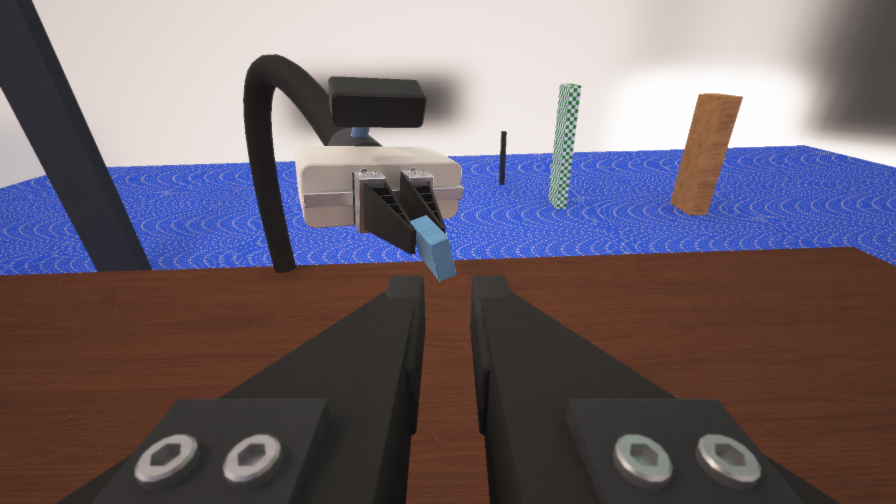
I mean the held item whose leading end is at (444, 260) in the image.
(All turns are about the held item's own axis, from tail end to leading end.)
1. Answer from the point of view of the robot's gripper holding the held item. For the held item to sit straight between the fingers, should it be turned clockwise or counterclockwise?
counterclockwise
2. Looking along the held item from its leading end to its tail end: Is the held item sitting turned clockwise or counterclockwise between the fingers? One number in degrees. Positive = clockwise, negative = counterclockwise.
-17
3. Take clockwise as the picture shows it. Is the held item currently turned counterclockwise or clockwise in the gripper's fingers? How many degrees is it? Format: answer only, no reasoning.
counterclockwise, 17 degrees
